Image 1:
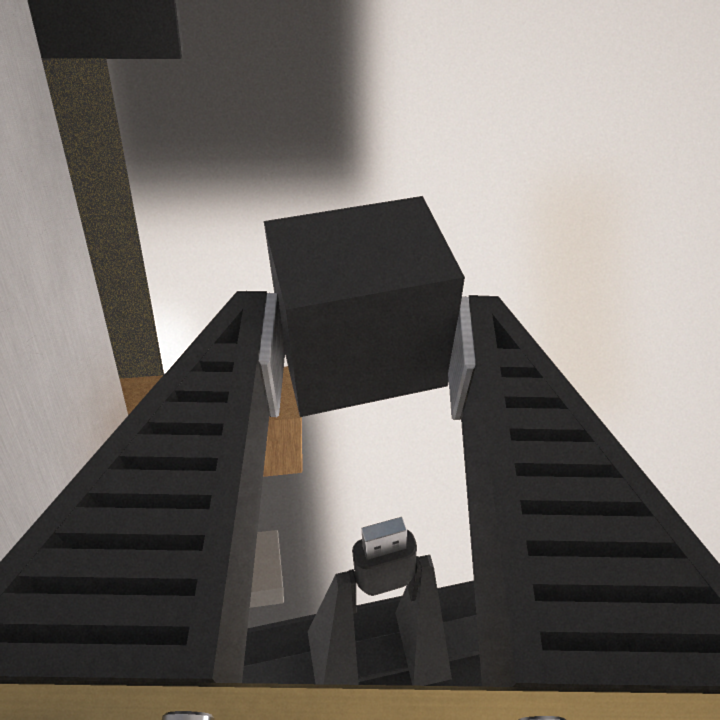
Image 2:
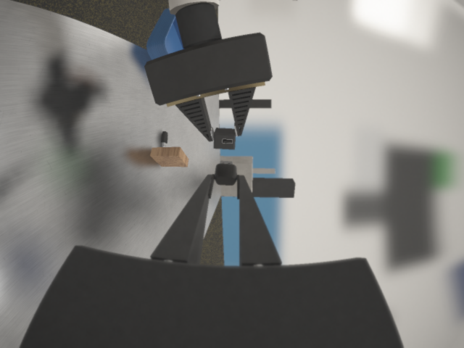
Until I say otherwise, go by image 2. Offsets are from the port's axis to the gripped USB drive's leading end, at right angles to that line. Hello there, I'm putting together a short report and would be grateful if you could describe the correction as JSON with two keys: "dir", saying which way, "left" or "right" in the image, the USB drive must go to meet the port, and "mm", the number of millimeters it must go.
{"dir": "left", "mm": 2}
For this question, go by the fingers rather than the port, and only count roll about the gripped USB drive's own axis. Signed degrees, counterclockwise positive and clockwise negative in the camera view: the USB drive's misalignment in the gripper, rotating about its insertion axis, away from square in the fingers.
-4°
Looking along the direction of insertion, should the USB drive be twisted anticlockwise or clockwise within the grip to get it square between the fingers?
anticlockwise
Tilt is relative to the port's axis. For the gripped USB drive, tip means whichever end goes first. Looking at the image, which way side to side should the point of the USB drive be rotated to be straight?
Right
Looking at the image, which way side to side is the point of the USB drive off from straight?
Left
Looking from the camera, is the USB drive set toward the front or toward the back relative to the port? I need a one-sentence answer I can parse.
It is set toward the front.
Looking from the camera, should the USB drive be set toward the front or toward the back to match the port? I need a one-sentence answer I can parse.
It should be set toward the back.
